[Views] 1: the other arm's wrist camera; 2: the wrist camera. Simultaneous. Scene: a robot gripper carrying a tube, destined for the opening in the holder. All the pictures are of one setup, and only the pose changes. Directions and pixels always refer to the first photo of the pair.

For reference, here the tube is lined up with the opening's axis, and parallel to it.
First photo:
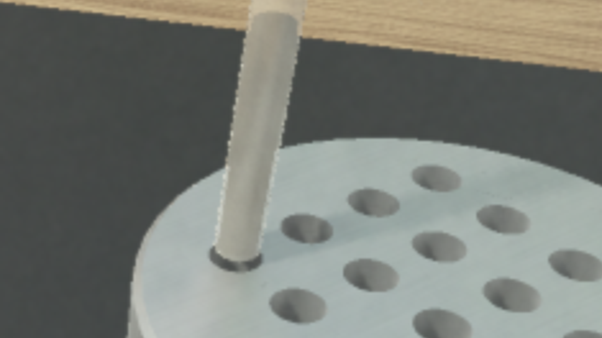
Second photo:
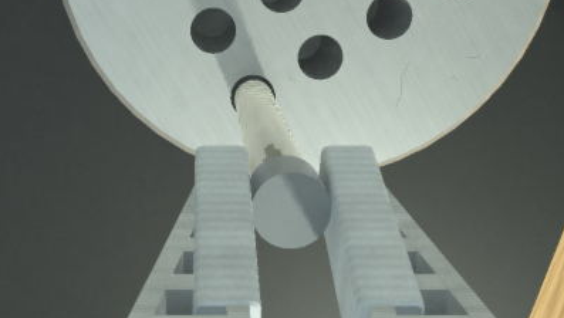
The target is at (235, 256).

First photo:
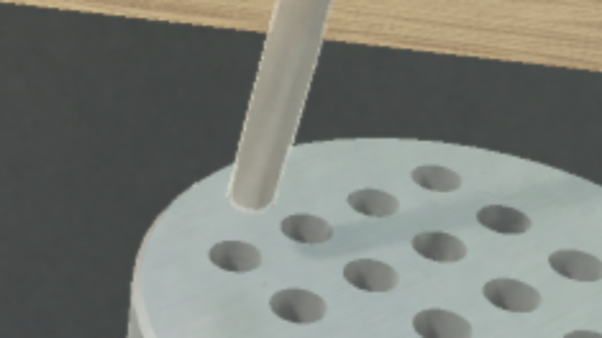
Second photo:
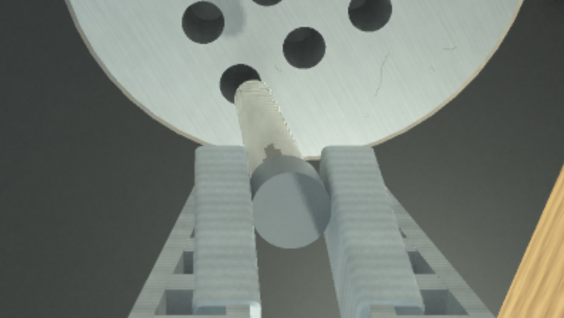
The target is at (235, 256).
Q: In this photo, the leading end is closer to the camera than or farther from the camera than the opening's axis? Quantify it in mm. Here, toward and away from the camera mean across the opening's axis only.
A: 3.6 mm closer

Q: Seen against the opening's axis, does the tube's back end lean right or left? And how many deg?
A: 5 deg right
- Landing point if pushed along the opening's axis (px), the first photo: (239, 265)

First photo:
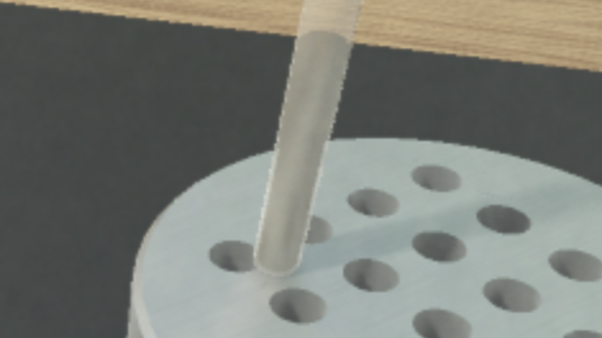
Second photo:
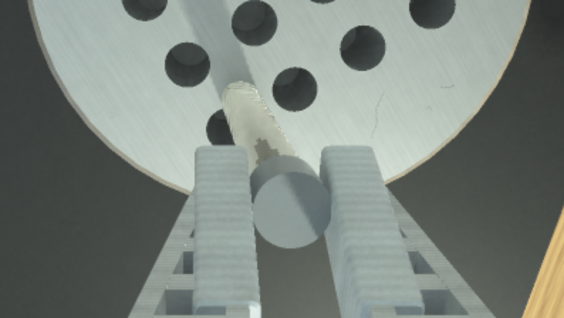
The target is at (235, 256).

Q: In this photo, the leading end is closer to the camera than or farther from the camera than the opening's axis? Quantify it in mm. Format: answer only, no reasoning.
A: 1.0 mm closer

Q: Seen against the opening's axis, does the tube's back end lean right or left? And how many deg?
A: 1 deg right
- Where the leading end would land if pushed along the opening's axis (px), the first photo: (275, 264)

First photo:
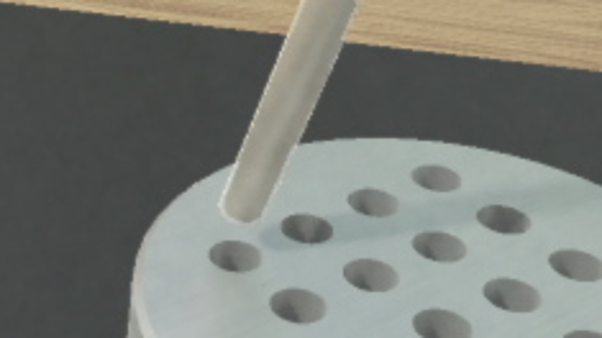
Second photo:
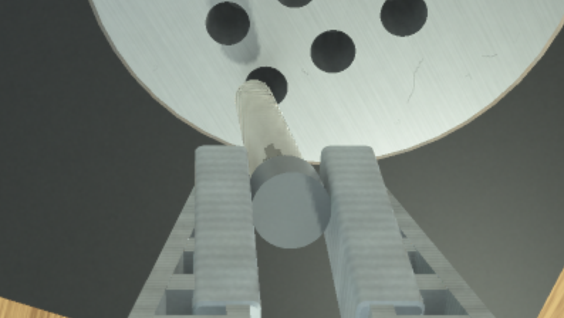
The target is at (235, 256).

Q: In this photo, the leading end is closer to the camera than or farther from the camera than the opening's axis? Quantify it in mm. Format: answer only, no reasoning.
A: 3.0 mm farther

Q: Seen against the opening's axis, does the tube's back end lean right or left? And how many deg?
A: 11 deg right
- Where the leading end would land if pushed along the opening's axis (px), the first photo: (234, 248)
